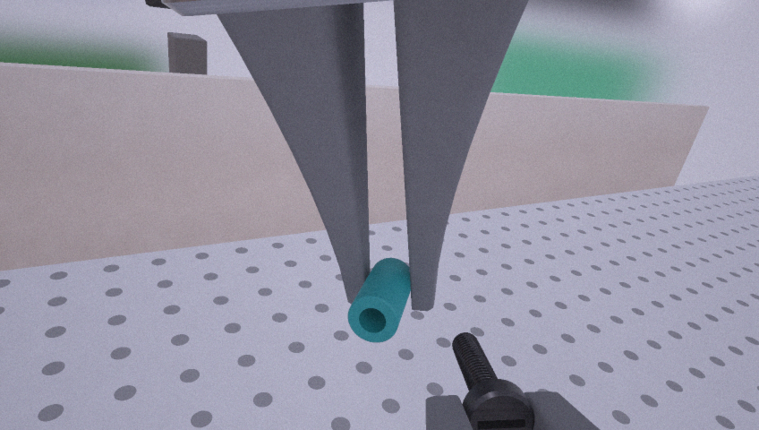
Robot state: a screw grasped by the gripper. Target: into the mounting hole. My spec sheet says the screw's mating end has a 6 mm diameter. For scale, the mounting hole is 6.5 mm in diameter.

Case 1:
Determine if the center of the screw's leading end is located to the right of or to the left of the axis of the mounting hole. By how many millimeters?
21.5 mm right
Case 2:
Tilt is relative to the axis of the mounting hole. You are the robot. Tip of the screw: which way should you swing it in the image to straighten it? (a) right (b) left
a
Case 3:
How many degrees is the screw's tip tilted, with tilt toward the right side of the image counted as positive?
-13°
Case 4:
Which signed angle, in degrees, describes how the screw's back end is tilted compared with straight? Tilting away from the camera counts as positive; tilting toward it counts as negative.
-9°
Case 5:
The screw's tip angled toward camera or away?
away
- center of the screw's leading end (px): [464, 344]
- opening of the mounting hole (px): [372, 320]
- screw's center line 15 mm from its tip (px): [481, 381]
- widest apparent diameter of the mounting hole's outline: 28 px
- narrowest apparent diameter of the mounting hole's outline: 24 px
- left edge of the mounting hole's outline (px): [359, 316]
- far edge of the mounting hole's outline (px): [369, 332]
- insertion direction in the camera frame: [0.22, -0.29, 0.93]
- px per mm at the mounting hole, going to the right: 4.3
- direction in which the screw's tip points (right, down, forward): [-0.03, -0.18, 0.98]
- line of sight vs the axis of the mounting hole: 33 degrees
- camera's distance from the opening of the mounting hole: 10.7 cm
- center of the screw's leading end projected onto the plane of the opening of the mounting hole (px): [464, 341]
